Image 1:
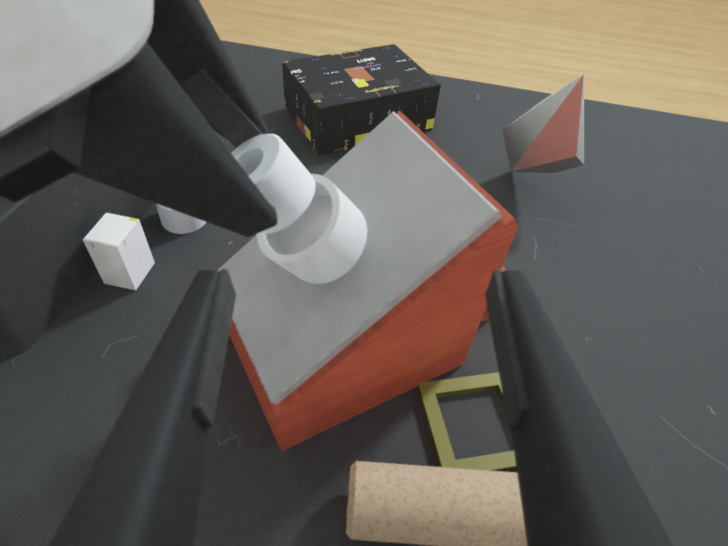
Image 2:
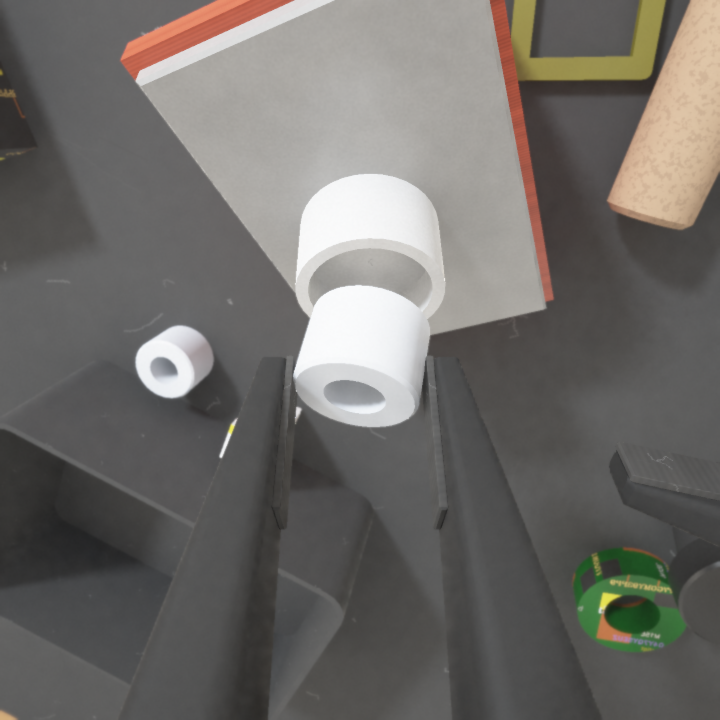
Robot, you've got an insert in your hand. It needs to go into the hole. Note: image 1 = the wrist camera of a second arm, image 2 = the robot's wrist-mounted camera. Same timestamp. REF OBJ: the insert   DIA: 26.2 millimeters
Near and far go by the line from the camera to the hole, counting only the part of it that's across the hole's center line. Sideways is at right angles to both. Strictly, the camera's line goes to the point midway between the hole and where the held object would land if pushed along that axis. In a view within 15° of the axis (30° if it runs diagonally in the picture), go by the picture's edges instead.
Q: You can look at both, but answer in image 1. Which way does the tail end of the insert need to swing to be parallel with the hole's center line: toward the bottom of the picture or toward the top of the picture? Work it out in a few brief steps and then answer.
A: Leading end at (281, 201)
10 mm back along its center line: (263, 181)
If it were straight, that would be at (263, 186)
The difference has a component of 3.3 px toward the top of the picture
At about 3.15 px/mm, that's 3.3 / 3.15 = 1.0 mm
Its tail end leans asin(1.0 / 10) = 6° that way, so its leading end points toward the bottom of the picture
Answer: down

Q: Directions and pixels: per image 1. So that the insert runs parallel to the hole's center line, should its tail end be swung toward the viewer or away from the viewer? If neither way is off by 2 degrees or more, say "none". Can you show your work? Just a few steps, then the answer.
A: Leading end at (281, 201)
10 mm back along its center line: (263, 181)
If it were straight, that would be at (263, 186)
The difference has a component of 3.3 px away from the viewer
At about 2.08 px/mm, that's 3.3 / 2.08 = 1.6 mm
Its tail end leans asin(1.6 / 10) = 9° that way, so its leading end points toward the viewer
Answer: toward
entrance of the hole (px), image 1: (296, 217)
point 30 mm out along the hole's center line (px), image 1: (241, 171)
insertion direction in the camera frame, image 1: [0.45, 0.36, 0.81]
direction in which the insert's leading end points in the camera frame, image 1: [0.48, 0.52, 0.71]
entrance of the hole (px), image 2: (370, 293)
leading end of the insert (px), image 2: (370, 326)
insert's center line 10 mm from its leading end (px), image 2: (362, 363)
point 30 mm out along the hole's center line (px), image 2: (371, 406)
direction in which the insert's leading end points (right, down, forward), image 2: [0.19, -0.82, 0.54]
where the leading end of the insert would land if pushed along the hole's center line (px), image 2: (370, 290)
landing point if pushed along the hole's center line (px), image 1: (299, 215)

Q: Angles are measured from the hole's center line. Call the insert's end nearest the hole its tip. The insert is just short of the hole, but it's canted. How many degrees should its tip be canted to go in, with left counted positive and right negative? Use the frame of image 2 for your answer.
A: +11°
